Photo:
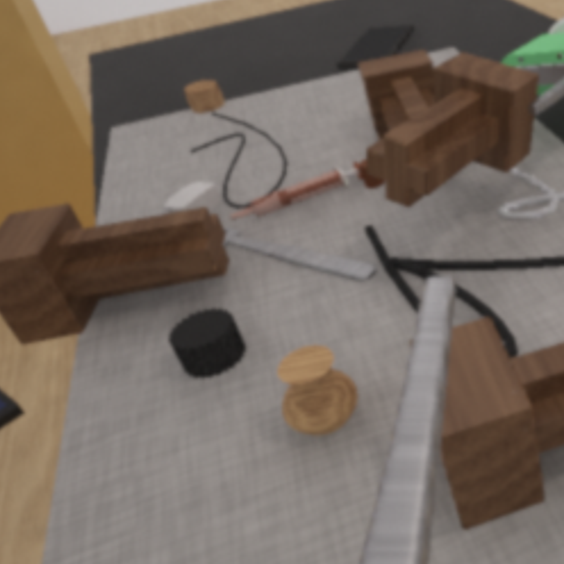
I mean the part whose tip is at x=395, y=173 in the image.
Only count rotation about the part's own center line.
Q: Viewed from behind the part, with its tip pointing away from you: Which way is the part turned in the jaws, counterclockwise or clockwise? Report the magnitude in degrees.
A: Counterclockwise, 18.5°

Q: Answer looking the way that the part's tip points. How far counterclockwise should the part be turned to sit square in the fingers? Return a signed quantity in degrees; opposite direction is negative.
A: -18.5

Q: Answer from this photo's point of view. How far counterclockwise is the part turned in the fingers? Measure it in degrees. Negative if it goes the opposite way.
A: -18.5
